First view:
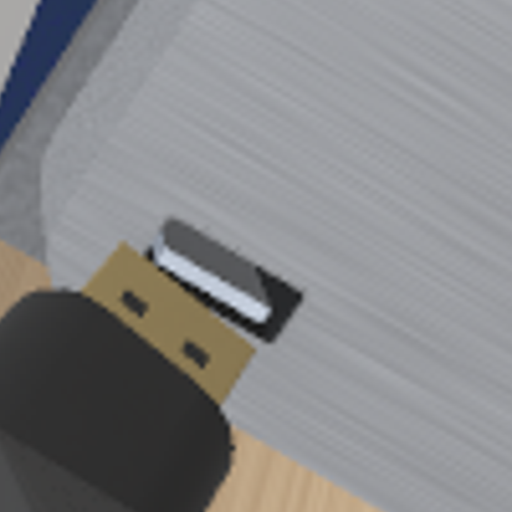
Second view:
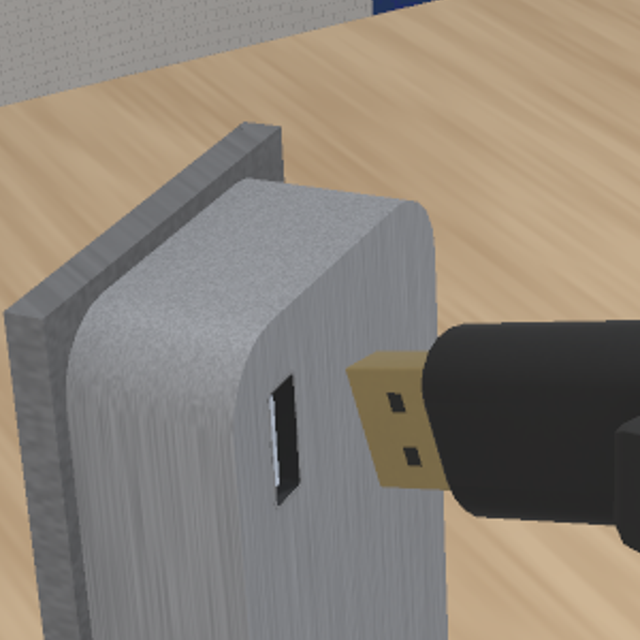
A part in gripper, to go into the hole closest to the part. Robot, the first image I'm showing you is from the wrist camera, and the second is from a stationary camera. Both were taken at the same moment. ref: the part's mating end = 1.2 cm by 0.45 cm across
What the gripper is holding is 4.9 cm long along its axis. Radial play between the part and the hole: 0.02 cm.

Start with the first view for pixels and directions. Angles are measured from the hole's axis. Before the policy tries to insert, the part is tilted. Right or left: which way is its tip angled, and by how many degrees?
Right, 25 degrees
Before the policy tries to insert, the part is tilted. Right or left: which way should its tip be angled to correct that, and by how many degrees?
Left, 25 degrees
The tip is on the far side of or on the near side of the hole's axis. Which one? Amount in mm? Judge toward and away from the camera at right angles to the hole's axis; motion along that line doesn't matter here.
3 mm to the near side
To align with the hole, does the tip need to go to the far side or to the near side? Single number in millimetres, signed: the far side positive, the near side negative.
3
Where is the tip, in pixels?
(173, 313)
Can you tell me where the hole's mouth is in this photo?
(221, 280)
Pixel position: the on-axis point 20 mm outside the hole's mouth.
(258, 394)
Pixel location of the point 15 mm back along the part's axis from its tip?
(99, 415)
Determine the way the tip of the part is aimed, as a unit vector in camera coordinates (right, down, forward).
[0.41, -0.26, 0.88]
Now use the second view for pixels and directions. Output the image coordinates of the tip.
(378, 419)
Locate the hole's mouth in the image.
(284, 440)
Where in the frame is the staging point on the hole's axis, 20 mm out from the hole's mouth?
(479, 478)
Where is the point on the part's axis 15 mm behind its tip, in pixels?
(496, 421)
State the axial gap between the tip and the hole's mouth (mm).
11
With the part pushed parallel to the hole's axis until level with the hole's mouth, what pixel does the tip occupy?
(276, 400)
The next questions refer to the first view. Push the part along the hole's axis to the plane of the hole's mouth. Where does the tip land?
(159, 259)
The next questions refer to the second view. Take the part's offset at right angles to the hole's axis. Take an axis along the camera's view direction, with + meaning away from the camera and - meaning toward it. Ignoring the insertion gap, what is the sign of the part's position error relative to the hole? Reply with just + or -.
-
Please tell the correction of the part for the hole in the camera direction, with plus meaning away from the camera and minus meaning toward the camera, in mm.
+3 mm
